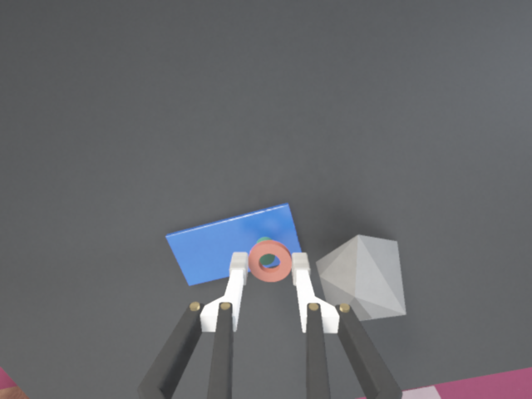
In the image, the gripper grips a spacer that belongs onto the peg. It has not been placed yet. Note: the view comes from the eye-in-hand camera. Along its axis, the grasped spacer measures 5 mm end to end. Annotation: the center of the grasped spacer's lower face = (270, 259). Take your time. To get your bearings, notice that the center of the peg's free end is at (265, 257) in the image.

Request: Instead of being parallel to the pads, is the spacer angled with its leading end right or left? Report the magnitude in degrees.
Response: Can't tell exactly from this view: probably between 4° left and 27° right. I'd look again from closer, or from another side.
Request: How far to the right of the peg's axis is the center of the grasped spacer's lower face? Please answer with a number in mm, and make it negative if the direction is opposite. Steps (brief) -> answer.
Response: Leading end at (270, 259), peg at (265, 257)
Gap along the axis ≈ 7.6 mm
Pushed straight on, it lands at (270, 253)
Its miss has a component of 5.1 px right
Scale that way ≈ 1.42 px/mm
Offset = 5.1 / 1.42 = 3.6 mm
Answer: 3.6
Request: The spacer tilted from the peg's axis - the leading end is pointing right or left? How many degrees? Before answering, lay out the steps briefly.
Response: Leading end at (270, 259)
10 mm back along its center line: (268, 267)
If it were straight, that would be at (270, 268)
The difference has a component of 1.2 px left
At about 1.56 px/mm, that's 1.2 / 1.56 = 0.8 mm
Its rear end leans asin(0.8 / 10) = 5° that way, so its leading end points right
Answer: 5° right
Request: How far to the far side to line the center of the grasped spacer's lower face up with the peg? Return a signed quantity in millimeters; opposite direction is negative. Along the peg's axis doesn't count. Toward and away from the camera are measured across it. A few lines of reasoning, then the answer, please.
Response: Leading end at (270, 259), peg at (265, 257)
Gap along the axis ≈ 7.6 mm
Pushed straight on, it lands at (270, 253)
Its miss has a component of 4.1 px to the near side
Scale that way ≈ 1.22 px/mm
Offset = 4.1 / 1.22 = 3.4 mm
Answer: 3.4
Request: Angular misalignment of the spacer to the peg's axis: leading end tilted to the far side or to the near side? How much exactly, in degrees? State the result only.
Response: 1° to the far side
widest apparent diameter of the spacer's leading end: 43 px
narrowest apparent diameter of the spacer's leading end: 37 px
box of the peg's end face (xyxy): [255, 248, 274, 265]
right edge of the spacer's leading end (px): (291, 260)
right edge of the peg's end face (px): (275, 257)
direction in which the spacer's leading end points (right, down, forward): [0.10, -0.34, 0.93]
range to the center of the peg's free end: 20.0 cm
